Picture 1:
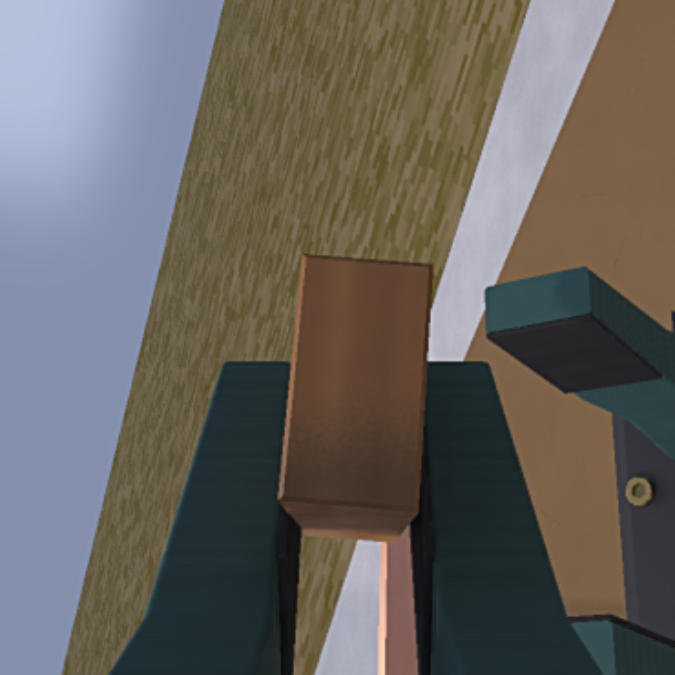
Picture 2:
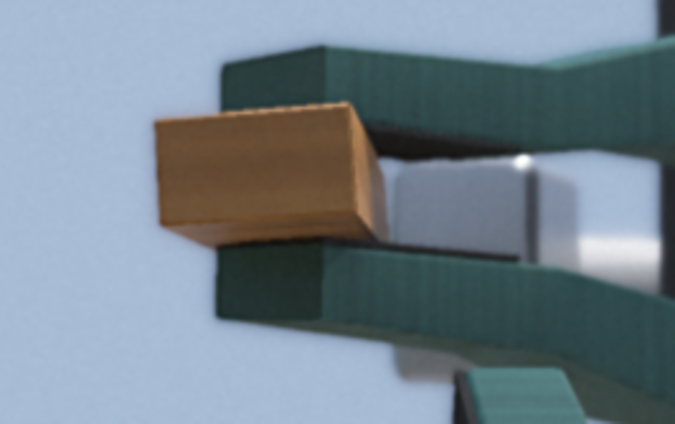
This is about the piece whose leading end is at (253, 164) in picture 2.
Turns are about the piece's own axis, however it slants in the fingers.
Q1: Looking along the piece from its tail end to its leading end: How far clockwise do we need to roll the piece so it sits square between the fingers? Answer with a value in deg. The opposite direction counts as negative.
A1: -5

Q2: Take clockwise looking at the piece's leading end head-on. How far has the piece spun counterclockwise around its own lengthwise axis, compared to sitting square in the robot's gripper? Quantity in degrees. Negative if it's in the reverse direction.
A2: +5

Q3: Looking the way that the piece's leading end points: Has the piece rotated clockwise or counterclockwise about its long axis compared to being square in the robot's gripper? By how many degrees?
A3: clockwise, 5°

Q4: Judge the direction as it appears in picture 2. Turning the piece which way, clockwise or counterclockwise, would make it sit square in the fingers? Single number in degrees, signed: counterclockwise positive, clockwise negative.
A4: -5
